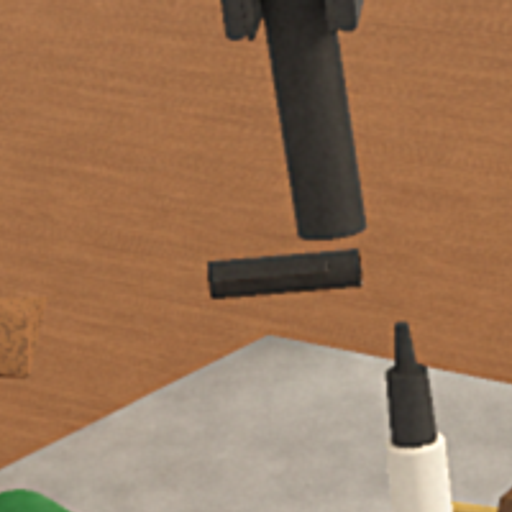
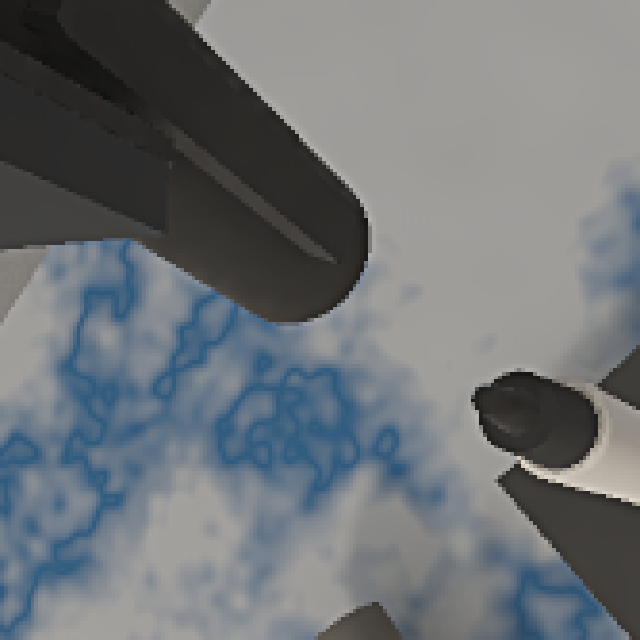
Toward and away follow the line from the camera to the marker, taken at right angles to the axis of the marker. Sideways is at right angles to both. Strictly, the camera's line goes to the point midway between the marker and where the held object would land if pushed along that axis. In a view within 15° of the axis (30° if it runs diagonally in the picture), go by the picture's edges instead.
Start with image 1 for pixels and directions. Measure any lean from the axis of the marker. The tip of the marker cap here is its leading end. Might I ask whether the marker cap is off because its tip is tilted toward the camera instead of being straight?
Yes
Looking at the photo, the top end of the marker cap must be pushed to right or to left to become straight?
right
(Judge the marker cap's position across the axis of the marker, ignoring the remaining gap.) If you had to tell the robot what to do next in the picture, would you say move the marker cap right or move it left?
I'd say move it right.
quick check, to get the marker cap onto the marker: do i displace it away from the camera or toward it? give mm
away from the camera, 7 mm
